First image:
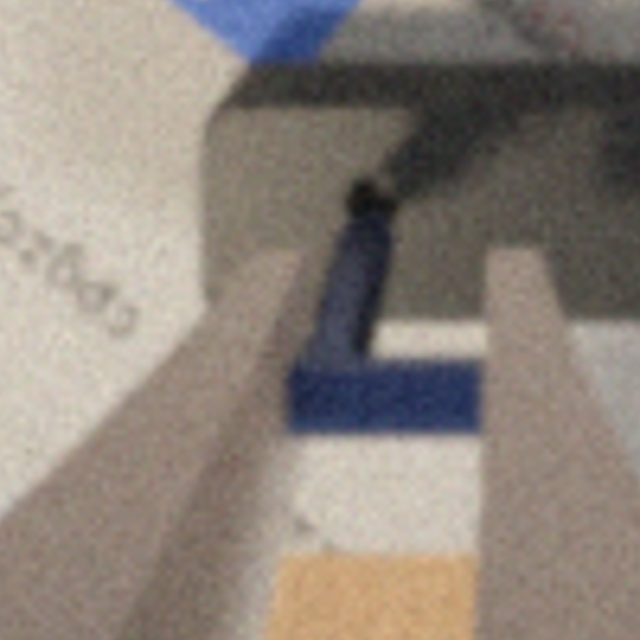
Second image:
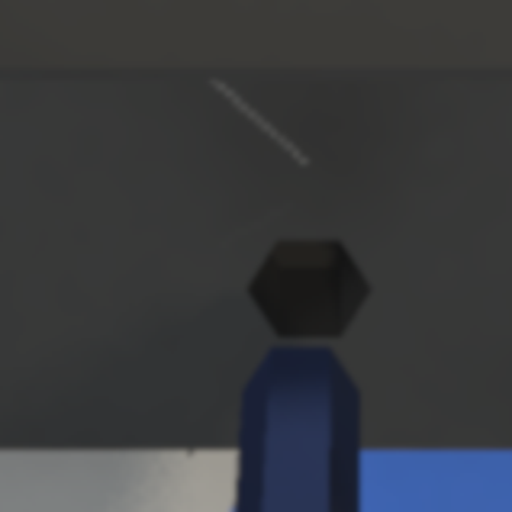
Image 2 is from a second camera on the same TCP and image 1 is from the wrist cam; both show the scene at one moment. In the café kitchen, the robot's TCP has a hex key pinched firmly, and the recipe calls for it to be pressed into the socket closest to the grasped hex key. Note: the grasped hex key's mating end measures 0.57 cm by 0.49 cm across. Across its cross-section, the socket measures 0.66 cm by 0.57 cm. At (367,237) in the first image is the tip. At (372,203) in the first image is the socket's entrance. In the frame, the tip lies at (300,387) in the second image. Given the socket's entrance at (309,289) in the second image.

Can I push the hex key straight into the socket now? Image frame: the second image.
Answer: Yes. It's lined up and straight, so slide it straight in.
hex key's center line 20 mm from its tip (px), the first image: (346,320)
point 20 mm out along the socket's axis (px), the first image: (353,277)
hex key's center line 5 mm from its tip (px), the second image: (299,449)
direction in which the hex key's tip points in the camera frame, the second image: [0.00, -0.29, 0.96]
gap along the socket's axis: 9.1 mm
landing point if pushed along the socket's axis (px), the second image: (304,285)
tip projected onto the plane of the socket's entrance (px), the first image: (374,206)
